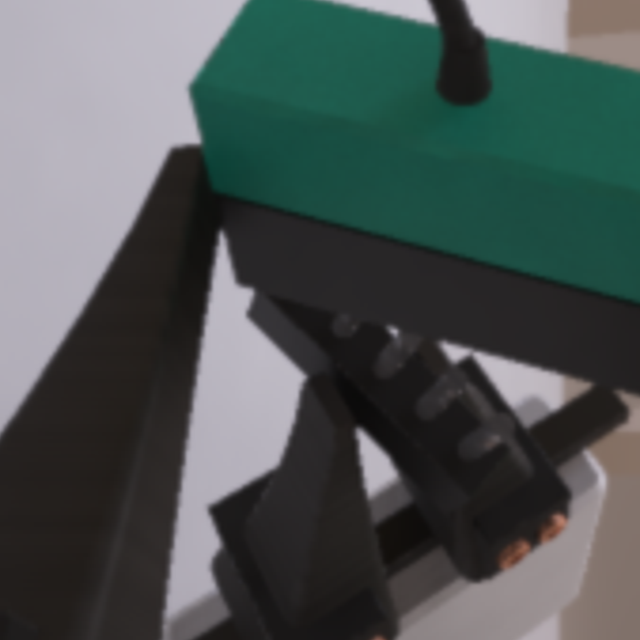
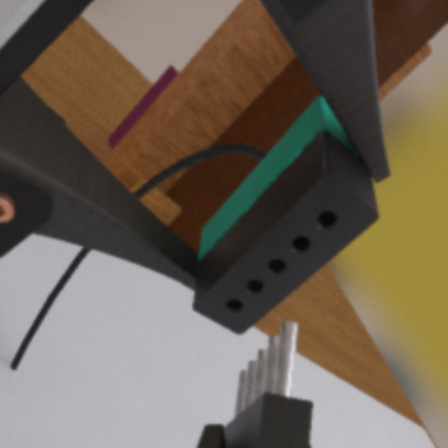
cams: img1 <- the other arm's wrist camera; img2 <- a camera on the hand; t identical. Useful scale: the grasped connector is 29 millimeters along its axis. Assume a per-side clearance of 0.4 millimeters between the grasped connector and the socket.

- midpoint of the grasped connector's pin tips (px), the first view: [410, 335]
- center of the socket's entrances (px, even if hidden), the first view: [458, 281]
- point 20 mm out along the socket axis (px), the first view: [456, 370]
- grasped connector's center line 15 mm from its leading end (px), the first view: [384, 367]
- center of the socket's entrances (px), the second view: [276, 267]
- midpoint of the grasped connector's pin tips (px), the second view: [264, 351]
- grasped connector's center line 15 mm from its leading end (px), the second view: [256, 419]
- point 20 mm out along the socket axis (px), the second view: [276, 333]
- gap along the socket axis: 19.1 mm
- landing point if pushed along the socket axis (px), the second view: [265, 289]
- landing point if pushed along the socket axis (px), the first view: [407, 248]

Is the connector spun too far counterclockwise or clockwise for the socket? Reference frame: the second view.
Counterclockwise

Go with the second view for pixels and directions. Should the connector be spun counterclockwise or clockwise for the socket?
Clockwise

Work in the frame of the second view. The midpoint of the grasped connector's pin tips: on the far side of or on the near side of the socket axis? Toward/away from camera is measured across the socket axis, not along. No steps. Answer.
far side

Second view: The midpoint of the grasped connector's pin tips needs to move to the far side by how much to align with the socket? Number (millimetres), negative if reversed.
-6.8

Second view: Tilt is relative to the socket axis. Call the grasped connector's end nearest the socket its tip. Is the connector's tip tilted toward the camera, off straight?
Yes.

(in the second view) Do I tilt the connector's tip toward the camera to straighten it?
No.

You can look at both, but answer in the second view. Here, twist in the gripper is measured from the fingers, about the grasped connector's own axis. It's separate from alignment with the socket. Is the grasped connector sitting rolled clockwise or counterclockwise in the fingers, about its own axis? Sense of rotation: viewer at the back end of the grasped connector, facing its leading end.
clockwise

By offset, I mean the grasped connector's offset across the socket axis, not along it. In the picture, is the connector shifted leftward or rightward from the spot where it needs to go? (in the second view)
It's shifted leftward.

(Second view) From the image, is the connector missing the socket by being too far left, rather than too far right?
Yes

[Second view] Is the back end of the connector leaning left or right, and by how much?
Left, 6°

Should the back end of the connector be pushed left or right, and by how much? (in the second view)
Right, 6°

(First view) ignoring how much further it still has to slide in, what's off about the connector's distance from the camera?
it's too far

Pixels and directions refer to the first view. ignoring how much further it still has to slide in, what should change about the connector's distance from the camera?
make it closer
